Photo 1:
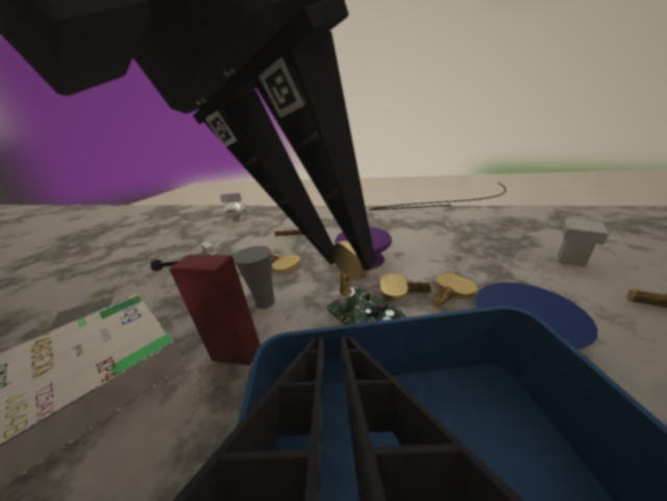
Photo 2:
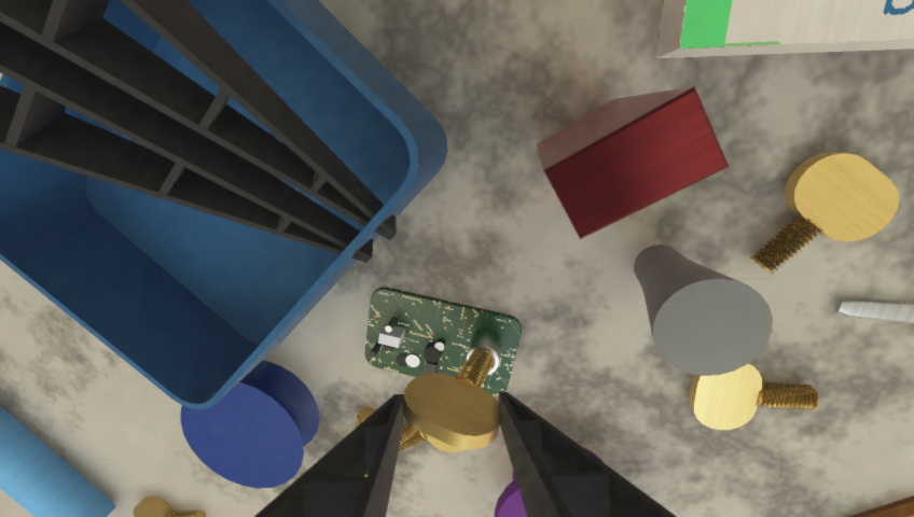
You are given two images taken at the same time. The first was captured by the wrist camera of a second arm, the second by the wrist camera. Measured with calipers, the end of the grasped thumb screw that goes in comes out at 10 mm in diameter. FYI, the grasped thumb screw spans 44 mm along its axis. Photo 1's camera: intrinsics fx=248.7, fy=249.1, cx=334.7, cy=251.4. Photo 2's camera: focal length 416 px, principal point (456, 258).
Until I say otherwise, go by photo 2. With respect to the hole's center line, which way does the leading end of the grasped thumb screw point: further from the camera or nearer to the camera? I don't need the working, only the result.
Nearer

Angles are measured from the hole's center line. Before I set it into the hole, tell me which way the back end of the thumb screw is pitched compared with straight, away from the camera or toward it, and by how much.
Away from the camera by 2.2°

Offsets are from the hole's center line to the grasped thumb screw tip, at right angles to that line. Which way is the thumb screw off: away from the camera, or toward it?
toward

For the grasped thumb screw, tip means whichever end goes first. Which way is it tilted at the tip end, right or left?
right

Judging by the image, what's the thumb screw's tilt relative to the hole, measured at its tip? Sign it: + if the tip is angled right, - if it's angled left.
12.9°
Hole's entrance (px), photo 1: (346, 291)
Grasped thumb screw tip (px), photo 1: (344, 291)
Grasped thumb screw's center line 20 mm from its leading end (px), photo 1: (347, 273)
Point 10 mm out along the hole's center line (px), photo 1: (345, 281)
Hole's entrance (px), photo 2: (482, 361)
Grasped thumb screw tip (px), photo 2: (482, 358)
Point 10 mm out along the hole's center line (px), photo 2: (480, 375)
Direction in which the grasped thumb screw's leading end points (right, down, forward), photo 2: [0.38, -0.31, 0.87]
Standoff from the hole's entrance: 1.3 mm
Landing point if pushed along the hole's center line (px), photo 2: (483, 356)
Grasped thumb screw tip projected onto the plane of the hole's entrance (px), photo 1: (344, 292)

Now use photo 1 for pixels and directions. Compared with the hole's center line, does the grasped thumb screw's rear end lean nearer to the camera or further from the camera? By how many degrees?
8.6 deg nearer

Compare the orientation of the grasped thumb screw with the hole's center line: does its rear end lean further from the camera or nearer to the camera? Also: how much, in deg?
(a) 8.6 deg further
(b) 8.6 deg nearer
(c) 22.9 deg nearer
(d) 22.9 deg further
b
